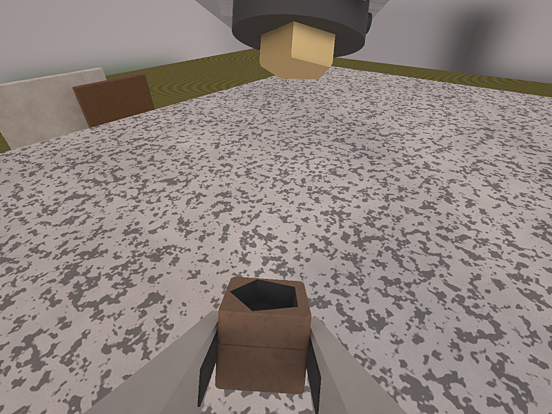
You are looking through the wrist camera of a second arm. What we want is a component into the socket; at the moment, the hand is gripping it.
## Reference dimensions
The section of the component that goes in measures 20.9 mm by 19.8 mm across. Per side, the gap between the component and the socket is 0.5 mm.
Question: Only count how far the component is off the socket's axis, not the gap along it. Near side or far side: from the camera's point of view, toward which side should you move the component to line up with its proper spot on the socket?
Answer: Near side
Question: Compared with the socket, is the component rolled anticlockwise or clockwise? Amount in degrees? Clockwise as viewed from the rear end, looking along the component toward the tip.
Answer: 7 deg anticlockwise
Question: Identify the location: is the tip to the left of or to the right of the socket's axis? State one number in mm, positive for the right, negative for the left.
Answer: +3.8
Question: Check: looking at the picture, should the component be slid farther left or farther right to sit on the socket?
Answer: Farther left
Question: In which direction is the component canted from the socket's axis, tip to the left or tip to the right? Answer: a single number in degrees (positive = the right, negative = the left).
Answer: 0
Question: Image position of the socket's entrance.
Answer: (266, 294)
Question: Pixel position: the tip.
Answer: (296, 70)
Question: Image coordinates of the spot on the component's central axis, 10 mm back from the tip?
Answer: (299, 34)
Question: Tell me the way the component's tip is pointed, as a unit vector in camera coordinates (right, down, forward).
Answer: [-0.07, 0.99, 0.15]
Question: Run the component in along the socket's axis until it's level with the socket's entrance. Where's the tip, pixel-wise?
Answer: (278, 288)
